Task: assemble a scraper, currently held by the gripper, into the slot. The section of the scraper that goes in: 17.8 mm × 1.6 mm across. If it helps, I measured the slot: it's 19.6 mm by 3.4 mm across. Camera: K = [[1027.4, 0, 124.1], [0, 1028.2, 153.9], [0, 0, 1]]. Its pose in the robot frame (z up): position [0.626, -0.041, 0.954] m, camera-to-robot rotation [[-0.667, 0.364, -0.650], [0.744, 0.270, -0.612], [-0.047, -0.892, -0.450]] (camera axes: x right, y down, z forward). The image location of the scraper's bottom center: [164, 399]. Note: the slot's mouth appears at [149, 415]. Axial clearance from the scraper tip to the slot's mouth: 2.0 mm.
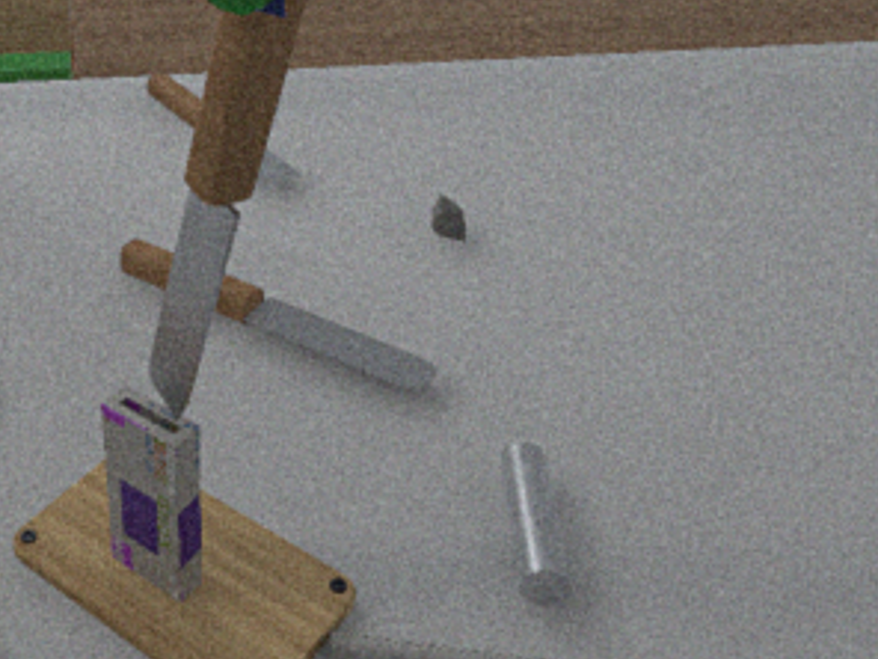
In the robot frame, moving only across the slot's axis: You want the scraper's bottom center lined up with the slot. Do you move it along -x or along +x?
+x

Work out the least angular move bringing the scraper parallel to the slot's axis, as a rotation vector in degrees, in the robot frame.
[15, 0, 0]

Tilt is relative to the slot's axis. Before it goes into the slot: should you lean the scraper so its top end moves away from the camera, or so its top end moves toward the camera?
away

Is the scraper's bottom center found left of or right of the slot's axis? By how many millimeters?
right, 4.2 mm

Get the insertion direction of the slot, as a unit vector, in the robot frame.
[0.00, 0.00, -1.00]

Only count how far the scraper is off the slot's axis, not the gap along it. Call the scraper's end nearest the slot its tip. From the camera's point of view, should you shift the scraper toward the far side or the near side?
The near side

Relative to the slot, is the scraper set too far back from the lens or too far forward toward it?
Too far back from the lens, 3.7 mm.

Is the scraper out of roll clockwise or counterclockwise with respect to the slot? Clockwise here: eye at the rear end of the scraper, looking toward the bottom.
clockwise

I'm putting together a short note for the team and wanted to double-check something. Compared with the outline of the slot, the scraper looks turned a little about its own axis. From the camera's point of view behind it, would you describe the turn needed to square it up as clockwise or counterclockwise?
Counterclockwise

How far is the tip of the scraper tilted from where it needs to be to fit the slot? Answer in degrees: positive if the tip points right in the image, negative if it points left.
-11°

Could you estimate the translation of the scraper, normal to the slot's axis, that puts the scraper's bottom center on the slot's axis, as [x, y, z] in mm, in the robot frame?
[5.6, -0.6, 0.0]
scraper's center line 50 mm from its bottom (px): [198, 265]
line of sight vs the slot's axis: 49°
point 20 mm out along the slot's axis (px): [146, 355]
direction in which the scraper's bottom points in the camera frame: [-0.14, 0.79, 0.60]
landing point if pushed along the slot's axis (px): [164, 405]
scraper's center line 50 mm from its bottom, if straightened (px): [158, 242]
